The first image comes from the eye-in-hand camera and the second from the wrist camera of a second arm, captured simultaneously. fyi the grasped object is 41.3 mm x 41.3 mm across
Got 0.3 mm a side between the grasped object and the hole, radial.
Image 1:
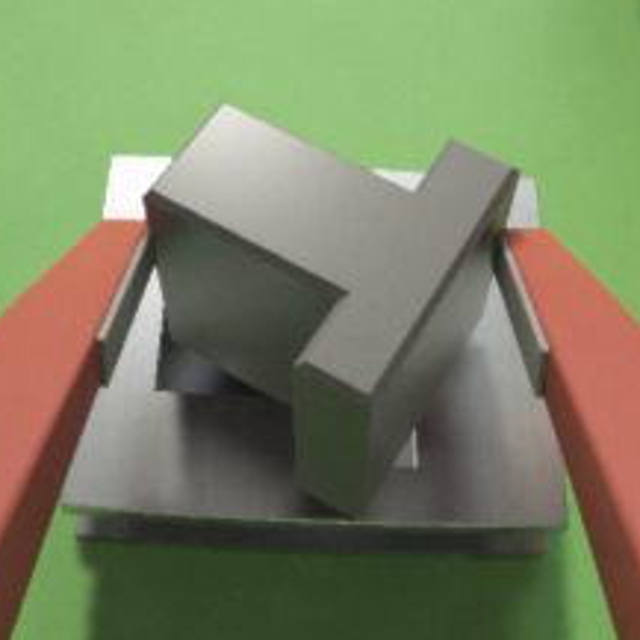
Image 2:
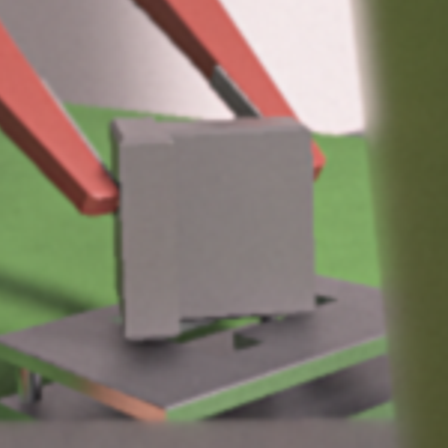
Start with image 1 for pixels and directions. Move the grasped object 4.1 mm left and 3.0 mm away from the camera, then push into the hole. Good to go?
Not yet. Swing the grasped object's upper end 2.9° right, pivoting on its bottom. Turn it 29.7° counterclockwise, as seen from its upper end. Then make that move, and slide it straight in.
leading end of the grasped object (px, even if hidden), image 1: (311, 357)
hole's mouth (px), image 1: (287, 342)
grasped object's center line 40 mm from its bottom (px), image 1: (312, 211)
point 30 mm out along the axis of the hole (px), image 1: (294, 242)
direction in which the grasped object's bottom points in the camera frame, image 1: [-0.02, 0.58, 0.82]
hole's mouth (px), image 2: (237, 313)
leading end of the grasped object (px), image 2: (214, 309)
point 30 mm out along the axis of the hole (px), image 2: (227, 180)
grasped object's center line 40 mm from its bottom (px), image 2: (209, 129)
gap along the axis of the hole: 1.3 mm
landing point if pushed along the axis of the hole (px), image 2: (215, 315)
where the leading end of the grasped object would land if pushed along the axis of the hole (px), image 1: (310, 360)
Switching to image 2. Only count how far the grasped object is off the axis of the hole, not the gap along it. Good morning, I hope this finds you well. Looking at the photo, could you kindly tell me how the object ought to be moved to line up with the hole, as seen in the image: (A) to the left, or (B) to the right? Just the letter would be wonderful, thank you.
B
